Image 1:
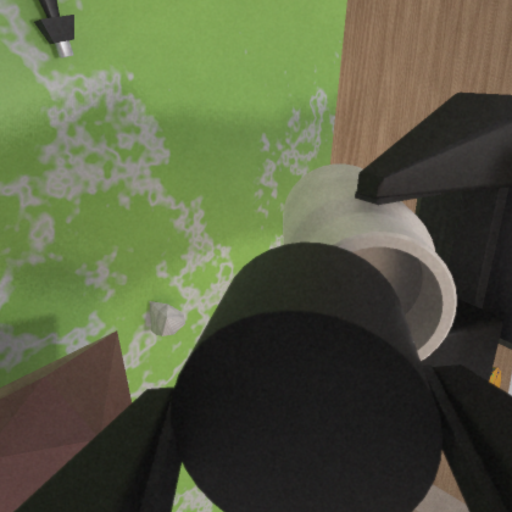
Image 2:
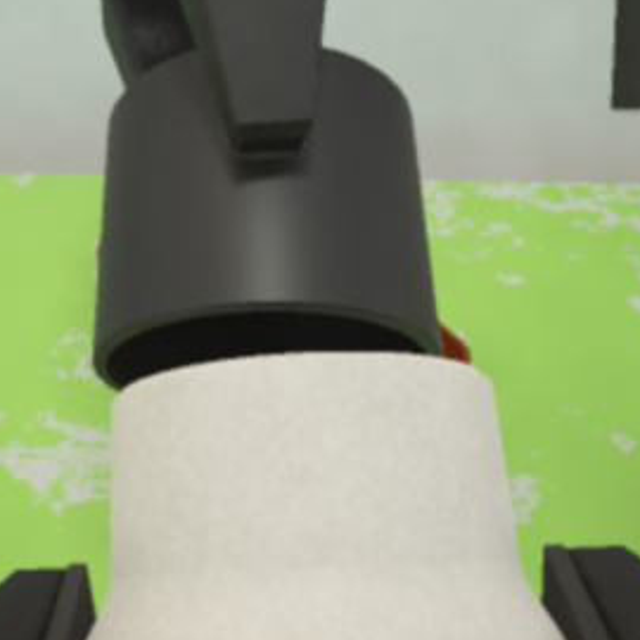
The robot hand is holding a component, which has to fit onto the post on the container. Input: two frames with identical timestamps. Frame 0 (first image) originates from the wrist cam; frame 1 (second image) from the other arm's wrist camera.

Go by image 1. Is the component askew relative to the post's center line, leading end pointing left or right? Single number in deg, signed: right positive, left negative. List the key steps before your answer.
Leading end at (309, 329)
20 mm back along its center line: (303, 392)
If it were straight, that would be at (317, 397)
The difference has a component of 12.2 px left
At about 6.4 px/mm, that's 12.2 / 6.4 = 1.9 mm
Its tail end leans asin(1.9 / 20) = 5° that way, so its leading end points right
Answer: +5
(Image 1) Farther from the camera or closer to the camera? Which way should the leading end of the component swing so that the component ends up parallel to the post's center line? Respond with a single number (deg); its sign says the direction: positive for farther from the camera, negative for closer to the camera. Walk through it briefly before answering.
If it were straight, the component would be seen about 31° from end-on
It's seen about 28° from end-on
Its tail end leans 31 - 28 = 3° closer to the camera, so its leading end points farther from the camera
Answer: -3
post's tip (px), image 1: (375, 308)
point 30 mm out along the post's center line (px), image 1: (419, 409)
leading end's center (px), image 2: (265, 371)
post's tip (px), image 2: (297, 395)
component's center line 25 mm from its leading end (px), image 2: (259, 170)
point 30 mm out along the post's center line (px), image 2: (276, 98)
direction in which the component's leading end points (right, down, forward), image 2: [0.00, 0.89, -0.46]
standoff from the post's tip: 5.2 mm
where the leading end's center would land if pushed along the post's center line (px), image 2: (268, 421)
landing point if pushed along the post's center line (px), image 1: (308, 316)
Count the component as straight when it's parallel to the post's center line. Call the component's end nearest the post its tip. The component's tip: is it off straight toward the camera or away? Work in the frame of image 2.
Toward, by 6°.
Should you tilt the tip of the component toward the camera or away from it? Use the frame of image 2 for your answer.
away
